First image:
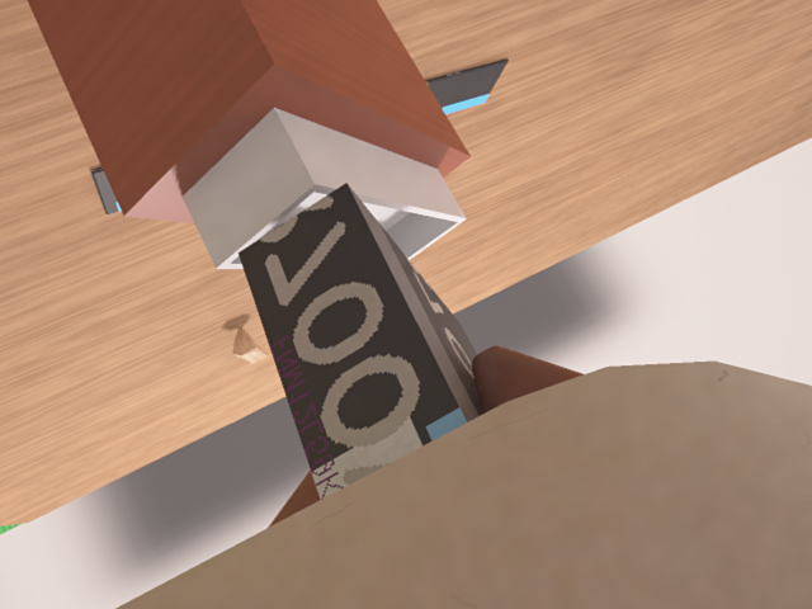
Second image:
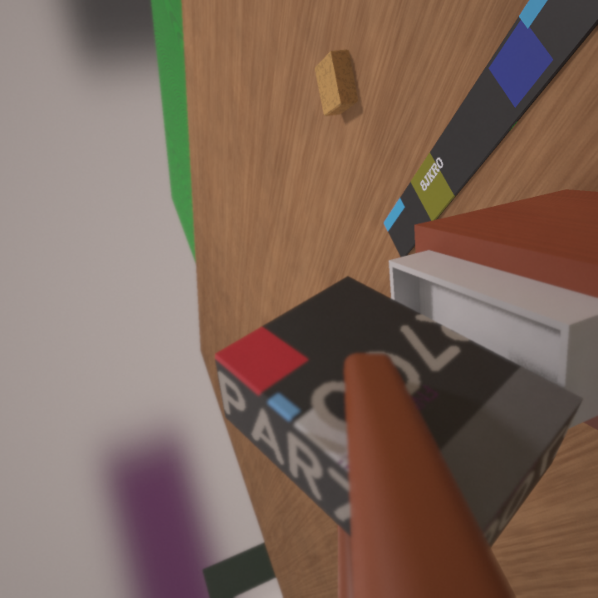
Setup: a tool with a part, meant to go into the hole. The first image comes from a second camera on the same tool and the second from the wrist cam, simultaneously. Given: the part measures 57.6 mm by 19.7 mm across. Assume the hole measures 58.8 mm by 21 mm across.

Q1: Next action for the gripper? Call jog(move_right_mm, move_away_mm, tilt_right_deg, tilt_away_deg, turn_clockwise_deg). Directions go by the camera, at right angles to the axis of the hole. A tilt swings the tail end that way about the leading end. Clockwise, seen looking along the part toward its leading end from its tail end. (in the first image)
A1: jog(3.9, 8.3, 2, 19, -17)

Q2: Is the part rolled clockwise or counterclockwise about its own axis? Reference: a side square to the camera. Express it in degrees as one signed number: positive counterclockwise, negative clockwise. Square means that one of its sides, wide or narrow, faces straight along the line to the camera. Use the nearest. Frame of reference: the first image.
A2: 12
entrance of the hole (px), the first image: [363, 239]
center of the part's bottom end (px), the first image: [370, 293]
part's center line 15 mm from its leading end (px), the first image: [400, 357]
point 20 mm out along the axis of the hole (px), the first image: [408, 322]
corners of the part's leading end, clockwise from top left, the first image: [242, 249], [343, 184], [456, 322], [387, 363]
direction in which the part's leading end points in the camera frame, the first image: [-0.38, -0.77, 0.52]
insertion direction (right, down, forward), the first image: [-0.47, -0.86, 0.21]
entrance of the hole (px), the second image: [458, 329]
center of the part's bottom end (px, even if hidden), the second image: [440, 358]
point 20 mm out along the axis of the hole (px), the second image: [392, 351]
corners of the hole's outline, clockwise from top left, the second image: [392, 266], [560, 330], [555, 420], [396, 329]
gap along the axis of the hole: 12.9 mm
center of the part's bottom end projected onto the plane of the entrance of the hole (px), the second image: [484, 343]
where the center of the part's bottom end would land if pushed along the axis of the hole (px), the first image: [339, 235]

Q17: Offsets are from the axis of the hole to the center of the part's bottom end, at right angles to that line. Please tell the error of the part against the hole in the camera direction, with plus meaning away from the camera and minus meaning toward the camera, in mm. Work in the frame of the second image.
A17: -7.6 mm
